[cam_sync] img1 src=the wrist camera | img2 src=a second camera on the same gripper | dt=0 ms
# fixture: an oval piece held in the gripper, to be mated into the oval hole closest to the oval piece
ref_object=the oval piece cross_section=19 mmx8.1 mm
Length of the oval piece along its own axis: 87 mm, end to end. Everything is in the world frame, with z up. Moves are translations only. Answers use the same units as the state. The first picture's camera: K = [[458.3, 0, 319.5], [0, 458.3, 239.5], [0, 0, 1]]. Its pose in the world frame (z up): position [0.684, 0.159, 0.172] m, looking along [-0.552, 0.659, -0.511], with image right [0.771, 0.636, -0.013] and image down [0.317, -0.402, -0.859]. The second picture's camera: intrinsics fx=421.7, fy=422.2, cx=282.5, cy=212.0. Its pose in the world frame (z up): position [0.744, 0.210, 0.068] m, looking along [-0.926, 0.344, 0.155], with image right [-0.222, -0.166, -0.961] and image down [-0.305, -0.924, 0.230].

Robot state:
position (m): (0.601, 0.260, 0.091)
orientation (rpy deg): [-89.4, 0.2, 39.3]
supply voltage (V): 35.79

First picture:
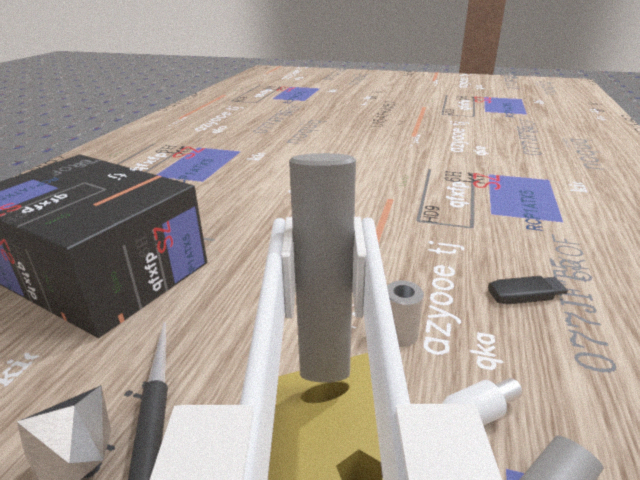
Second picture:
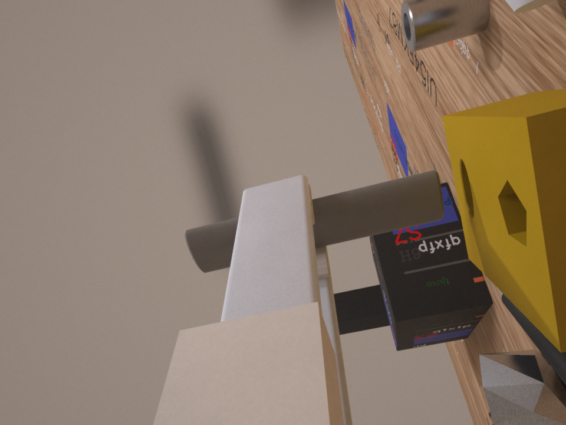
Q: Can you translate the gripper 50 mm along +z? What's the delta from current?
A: (0.000, 0.000, 0.050)
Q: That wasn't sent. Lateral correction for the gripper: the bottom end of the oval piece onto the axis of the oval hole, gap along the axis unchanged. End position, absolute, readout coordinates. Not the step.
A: (0.601, 0.260, 0.091)
